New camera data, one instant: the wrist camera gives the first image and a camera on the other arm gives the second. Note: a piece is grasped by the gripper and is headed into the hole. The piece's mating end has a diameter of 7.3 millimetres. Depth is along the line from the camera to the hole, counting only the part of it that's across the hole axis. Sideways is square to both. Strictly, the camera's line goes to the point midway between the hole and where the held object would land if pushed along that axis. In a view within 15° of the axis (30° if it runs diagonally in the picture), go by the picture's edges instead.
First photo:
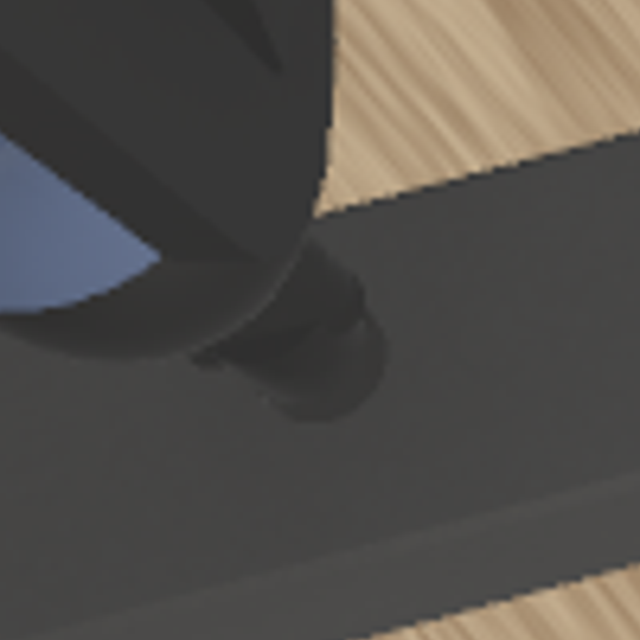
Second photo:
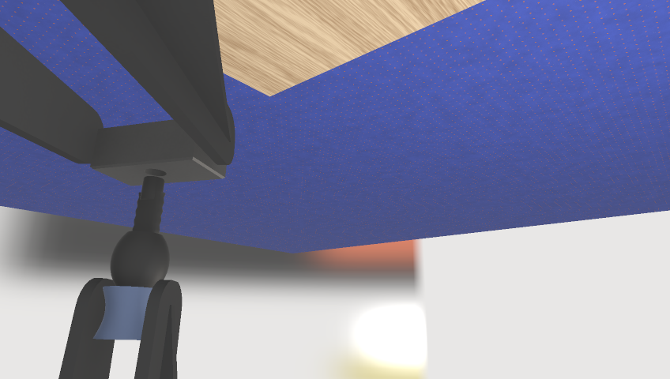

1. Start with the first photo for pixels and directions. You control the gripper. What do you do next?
It's lined up and straight, so slide it straight in.
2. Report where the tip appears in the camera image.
(303, 344)
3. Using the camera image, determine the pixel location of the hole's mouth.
(318, 357)
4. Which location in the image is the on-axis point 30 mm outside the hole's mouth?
(125, 186)
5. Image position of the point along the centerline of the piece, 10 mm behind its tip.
(244, 292)
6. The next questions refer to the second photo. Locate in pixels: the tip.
(154, 179)
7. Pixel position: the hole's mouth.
(155, 172)
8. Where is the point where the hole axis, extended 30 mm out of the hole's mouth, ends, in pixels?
(142, 252)
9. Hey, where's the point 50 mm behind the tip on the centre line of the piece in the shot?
(131, 320)
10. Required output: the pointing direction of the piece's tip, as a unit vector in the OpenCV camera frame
[0.03, -0.95, 0.31]
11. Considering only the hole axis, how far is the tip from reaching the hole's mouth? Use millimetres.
2.6 mm
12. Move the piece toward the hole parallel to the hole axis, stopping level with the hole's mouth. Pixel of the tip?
(155, 172)
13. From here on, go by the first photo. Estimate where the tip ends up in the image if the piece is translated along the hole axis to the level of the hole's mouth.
(318, 357)
